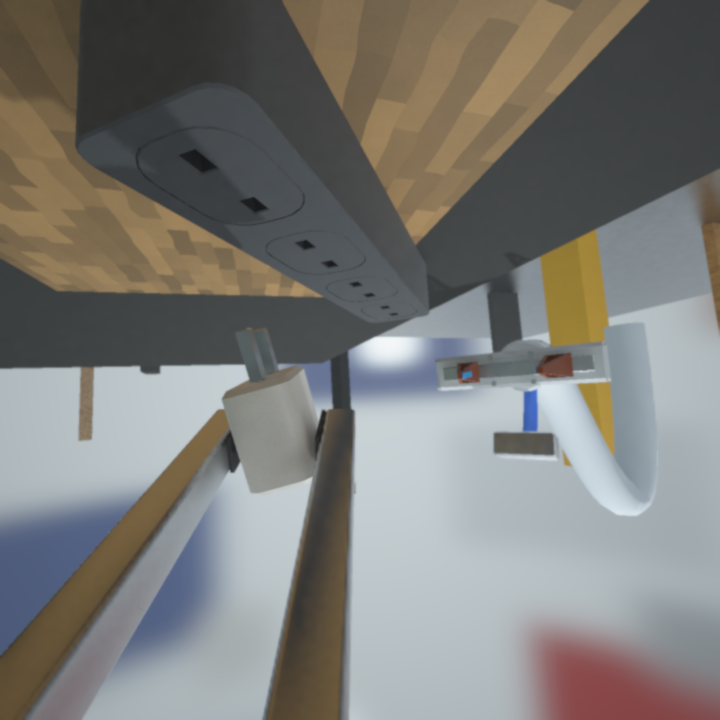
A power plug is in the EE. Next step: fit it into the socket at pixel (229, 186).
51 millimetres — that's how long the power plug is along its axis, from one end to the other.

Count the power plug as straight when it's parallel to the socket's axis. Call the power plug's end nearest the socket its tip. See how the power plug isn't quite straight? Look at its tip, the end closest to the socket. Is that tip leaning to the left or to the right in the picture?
Left
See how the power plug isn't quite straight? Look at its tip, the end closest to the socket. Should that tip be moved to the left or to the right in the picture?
Right
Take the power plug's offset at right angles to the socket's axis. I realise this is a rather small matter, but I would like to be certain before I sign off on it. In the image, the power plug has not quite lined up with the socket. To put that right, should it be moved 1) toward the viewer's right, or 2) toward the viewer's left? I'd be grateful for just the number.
2
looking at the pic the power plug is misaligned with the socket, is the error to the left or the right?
to the right
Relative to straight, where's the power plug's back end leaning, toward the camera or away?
It's leaning away from the camera.
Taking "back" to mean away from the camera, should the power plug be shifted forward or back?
forward
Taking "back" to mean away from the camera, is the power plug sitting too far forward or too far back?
too far back
